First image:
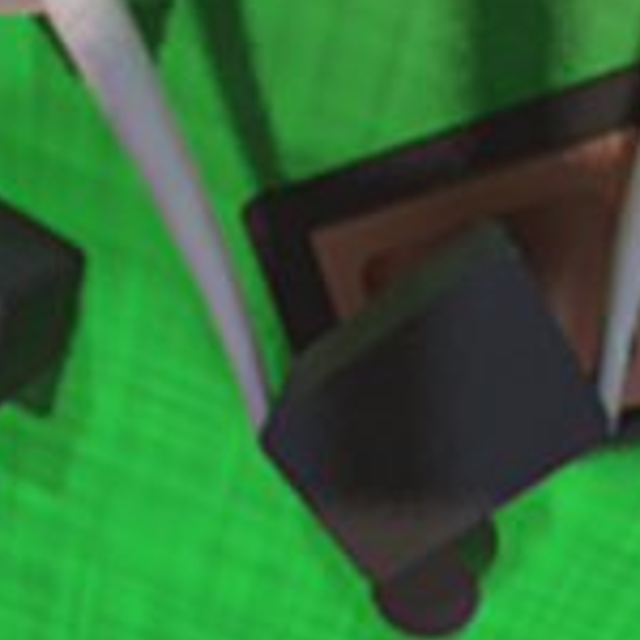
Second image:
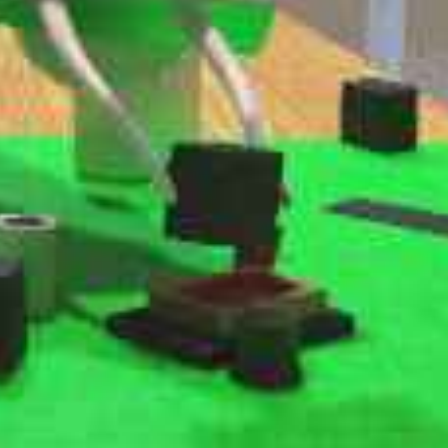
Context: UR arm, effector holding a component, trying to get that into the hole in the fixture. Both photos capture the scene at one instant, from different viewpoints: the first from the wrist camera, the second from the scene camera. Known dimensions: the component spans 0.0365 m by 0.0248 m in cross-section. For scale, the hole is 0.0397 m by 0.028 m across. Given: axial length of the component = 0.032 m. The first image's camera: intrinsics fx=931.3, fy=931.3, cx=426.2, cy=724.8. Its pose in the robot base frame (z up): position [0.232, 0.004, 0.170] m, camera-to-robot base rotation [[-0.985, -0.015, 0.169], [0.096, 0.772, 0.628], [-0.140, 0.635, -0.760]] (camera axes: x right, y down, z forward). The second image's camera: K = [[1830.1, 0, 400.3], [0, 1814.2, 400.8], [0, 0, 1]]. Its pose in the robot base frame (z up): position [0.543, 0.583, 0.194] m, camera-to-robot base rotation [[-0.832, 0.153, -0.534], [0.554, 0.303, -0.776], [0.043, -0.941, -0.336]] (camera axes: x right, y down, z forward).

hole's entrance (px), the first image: [498, 316]
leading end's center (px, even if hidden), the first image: [430, 368]
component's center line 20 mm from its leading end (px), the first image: [433, 406]
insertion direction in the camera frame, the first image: [0.14, -0.64, 0.76]
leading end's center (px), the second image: [219, 240]
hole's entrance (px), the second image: [238, 288]
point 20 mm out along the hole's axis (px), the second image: [239, 232]
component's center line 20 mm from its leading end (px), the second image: [225, 182]
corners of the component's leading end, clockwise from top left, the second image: [161, 236], [217, 233], [274, 244], [221, 247]
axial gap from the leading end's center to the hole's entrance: 18 mm
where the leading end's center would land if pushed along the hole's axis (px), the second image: [218, 292]
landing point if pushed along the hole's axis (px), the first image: [446, 328]

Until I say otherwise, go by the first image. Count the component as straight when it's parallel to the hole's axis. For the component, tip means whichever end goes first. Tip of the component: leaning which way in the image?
Left

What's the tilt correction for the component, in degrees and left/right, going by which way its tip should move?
6° right

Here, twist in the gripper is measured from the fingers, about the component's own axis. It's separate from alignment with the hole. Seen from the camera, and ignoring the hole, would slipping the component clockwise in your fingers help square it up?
Yes

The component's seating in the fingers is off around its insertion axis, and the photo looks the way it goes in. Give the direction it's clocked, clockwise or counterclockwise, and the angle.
counterclockwise, 31°

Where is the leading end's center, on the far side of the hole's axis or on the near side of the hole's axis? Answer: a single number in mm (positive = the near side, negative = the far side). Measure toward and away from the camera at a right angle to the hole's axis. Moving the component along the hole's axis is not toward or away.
-5

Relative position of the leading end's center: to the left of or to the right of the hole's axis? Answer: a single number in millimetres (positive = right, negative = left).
-7

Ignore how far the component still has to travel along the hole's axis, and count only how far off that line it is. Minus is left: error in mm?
-7 mm

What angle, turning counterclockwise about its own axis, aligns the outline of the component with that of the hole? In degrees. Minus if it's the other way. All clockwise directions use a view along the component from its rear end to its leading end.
-18

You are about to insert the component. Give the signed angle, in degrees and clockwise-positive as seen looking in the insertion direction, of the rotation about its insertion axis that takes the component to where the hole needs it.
+18°

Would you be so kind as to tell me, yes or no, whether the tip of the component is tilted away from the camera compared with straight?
Yes

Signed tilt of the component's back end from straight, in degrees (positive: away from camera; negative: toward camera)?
-8°

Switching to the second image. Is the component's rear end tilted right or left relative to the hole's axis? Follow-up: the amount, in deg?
6 degrees right

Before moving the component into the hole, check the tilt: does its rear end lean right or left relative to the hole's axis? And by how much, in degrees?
6 degrees right
